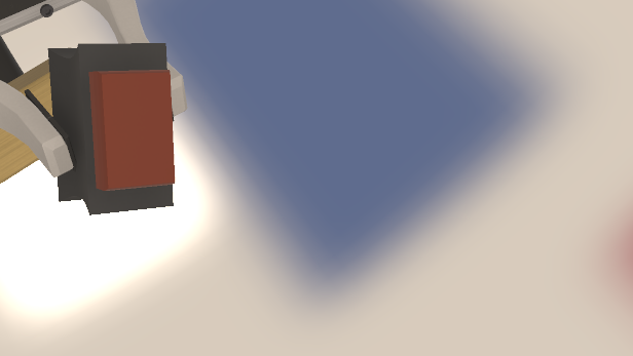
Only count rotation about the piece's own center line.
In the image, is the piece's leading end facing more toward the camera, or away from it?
Toward

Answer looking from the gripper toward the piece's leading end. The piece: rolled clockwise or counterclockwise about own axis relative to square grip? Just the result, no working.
Counterclockwise
